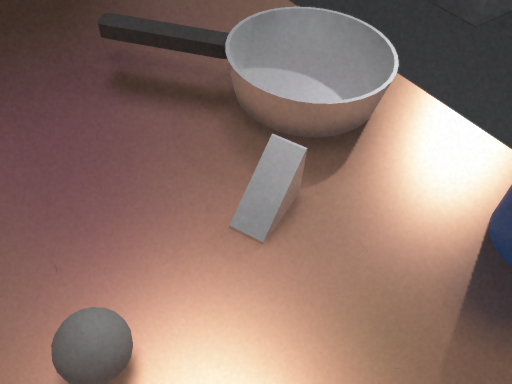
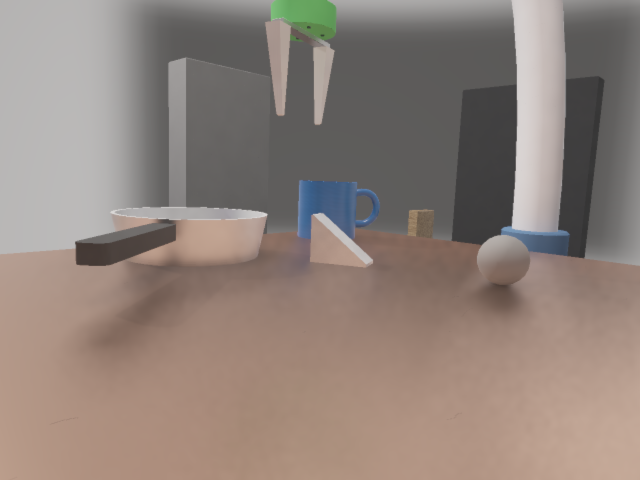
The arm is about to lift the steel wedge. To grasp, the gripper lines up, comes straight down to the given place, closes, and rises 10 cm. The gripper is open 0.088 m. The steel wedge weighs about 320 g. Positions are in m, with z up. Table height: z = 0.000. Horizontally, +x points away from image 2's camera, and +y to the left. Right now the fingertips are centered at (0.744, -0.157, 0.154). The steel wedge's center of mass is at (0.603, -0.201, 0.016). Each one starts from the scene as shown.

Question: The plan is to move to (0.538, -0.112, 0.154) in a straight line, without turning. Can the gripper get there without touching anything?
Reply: Yes

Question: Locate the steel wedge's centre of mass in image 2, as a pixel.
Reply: (334, 245)

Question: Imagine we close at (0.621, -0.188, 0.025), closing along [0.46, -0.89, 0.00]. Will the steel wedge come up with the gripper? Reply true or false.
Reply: false

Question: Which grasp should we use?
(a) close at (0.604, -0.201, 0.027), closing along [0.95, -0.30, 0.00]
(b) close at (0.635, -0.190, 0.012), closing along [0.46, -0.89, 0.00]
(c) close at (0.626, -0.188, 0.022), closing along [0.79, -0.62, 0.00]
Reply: (a)
